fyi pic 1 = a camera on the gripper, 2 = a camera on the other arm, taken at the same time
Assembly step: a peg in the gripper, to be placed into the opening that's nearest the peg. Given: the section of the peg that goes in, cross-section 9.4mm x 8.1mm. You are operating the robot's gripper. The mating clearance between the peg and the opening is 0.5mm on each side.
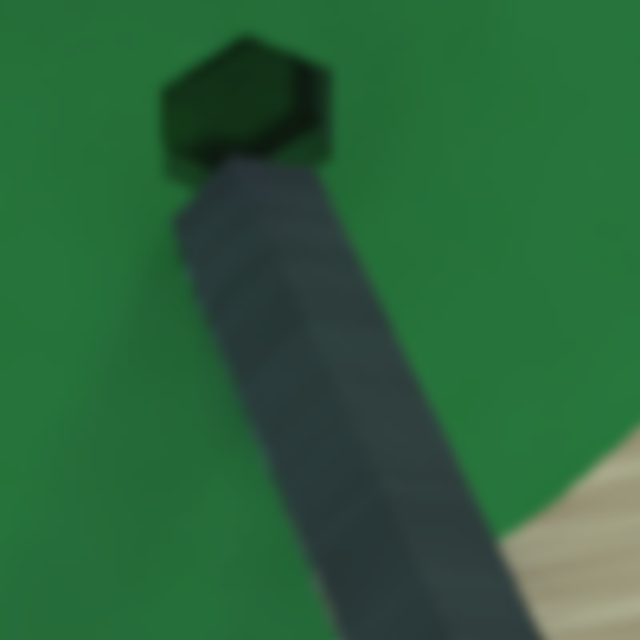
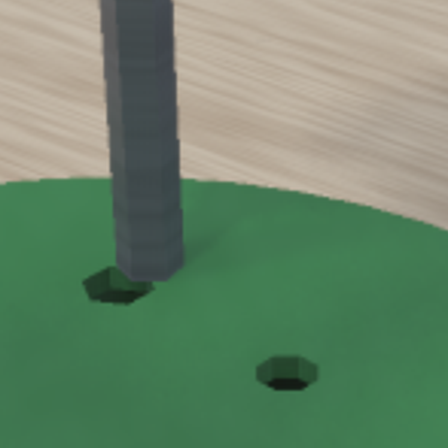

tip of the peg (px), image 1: [254, 231]
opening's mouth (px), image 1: [247, 123]
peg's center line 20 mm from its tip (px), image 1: [340, 423]
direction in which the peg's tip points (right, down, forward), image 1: [-0.25, -0.46, 0.85]
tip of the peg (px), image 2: [150, 265]
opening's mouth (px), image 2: [118, 285]
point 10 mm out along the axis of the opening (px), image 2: [114, 222]
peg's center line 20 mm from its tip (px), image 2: [143, 138]
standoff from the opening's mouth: 0.2 mm
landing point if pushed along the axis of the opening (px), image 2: [150, 267]
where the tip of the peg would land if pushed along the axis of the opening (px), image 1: [253, 229]

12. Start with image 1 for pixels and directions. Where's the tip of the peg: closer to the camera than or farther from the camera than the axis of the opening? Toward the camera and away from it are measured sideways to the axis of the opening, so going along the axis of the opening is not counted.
farther

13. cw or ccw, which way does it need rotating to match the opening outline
cw

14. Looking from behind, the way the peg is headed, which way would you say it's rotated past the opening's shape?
Counterclockwise.

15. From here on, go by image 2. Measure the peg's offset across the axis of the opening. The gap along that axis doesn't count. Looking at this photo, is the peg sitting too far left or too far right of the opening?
It's sitting too far right.

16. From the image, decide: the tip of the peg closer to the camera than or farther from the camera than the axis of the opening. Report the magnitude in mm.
4.4 mm farther

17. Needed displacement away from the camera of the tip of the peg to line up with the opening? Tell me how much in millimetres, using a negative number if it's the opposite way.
-4.4
